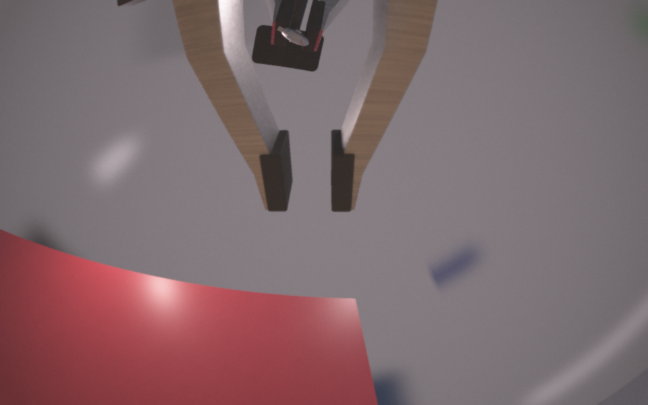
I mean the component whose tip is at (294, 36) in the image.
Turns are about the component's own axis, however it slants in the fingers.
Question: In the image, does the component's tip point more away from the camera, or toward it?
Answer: Toward
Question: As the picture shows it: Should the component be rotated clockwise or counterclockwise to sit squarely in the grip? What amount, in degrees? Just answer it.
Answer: 20° counterclockwise
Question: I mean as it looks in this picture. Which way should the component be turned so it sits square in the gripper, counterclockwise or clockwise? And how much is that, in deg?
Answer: 20° counterclockwise
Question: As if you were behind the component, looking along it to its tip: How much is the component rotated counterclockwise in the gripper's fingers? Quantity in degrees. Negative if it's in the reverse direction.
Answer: 20
